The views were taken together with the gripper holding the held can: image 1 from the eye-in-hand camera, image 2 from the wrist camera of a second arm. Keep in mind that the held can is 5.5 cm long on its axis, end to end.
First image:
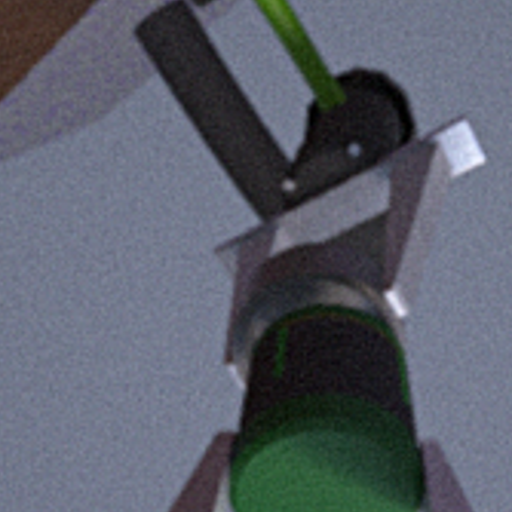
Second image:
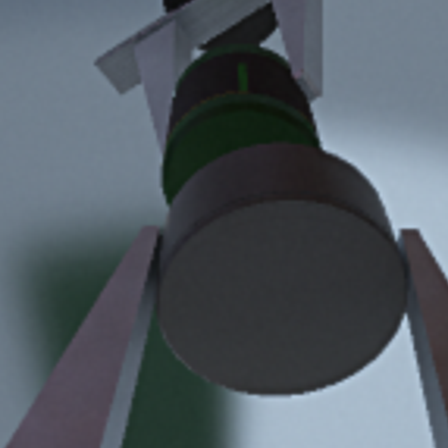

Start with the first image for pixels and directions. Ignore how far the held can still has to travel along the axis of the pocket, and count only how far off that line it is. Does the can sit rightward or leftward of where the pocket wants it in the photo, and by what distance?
Rightward, 3.3 mm
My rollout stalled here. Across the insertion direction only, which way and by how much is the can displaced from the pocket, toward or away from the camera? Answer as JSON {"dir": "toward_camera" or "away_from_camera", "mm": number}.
{"dir": "toward_camera", "mm": 8.0}
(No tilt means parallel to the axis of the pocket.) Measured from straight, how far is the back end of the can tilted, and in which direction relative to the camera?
2°, away from the camera
